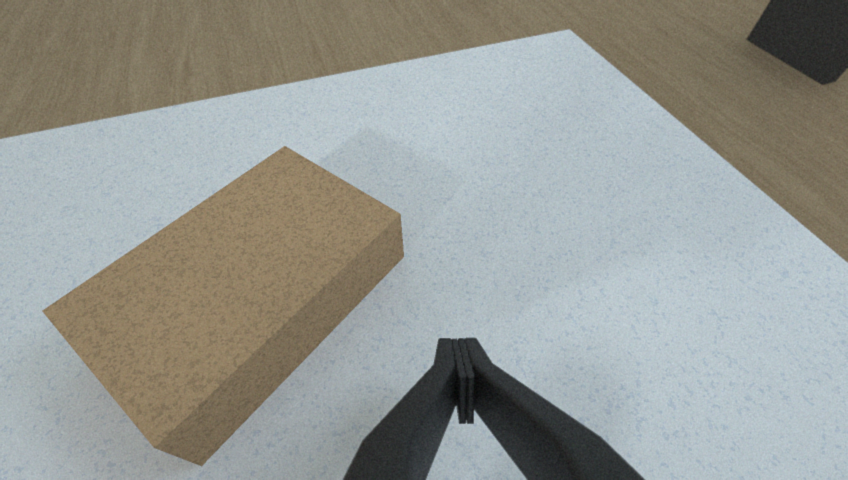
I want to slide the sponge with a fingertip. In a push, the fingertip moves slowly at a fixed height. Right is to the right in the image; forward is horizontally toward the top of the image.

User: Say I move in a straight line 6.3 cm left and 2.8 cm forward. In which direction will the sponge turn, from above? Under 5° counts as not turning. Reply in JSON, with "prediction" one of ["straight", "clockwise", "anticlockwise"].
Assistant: {"prediction": "straight"}

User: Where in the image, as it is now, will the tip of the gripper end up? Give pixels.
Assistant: (281, 283)

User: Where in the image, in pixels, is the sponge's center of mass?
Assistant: (250, 279)
